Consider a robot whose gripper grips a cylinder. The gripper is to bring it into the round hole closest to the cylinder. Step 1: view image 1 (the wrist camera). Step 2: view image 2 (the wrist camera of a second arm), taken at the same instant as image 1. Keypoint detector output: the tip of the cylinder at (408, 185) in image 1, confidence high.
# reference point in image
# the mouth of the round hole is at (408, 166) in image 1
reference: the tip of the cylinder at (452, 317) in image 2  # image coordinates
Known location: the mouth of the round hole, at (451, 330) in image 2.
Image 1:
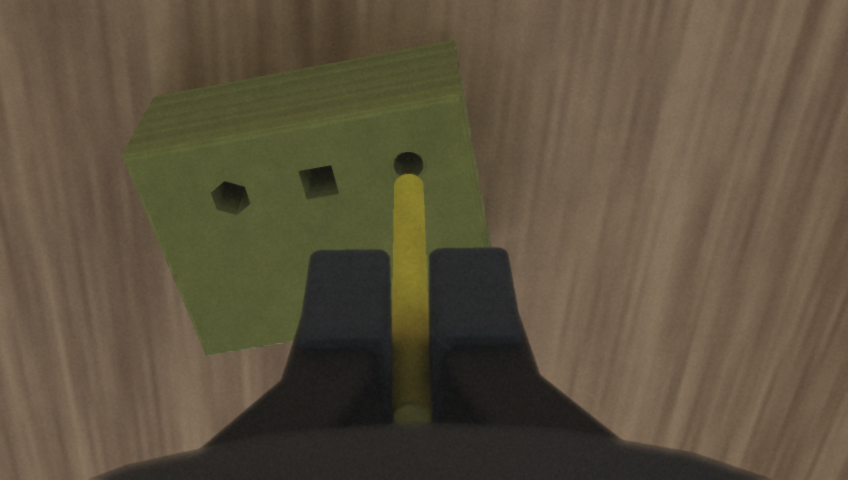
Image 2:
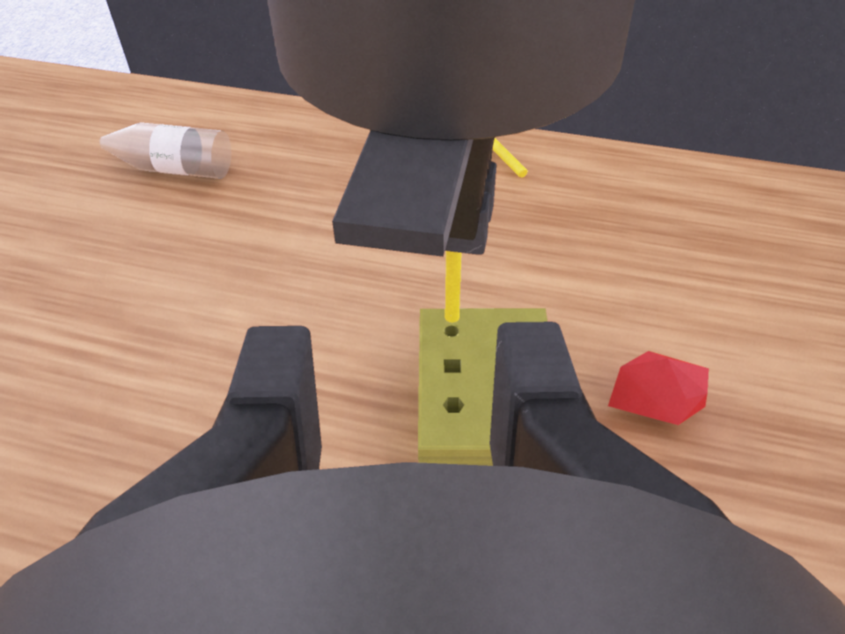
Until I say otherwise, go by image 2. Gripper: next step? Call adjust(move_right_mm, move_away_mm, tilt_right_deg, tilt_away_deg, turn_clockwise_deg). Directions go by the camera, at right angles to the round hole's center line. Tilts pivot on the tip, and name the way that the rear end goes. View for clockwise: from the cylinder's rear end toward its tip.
adjust(-0.1, 0.0, 0, 0, 0)
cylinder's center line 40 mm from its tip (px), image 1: (410, 359)
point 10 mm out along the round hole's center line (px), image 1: (409, 199)
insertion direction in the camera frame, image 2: [0.01, 0.67, 0.74]
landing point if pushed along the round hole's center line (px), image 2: (451, 330)
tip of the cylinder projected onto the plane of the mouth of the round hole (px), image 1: (408, 167)
